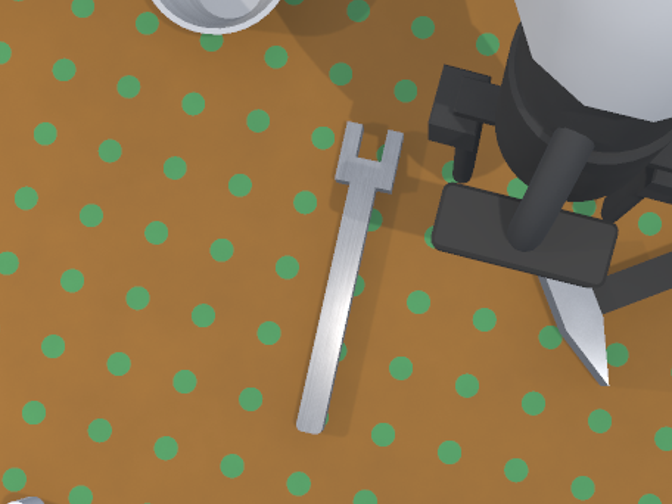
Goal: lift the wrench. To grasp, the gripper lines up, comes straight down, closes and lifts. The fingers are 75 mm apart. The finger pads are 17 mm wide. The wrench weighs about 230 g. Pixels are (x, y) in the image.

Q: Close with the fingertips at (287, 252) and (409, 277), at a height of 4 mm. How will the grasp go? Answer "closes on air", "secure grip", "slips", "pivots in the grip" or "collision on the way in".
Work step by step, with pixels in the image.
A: Way in: clear.
The fingers overlap it by 5 mm from their tips.
Width at the pads: 15 mm
Once gripped, the pads press on it head-on.
Weight: about 230 g
Center of mass: (346, 265), 0 mm horizontally from the middle of where it's gripped
The pads can hold that.
Answer: secure grip
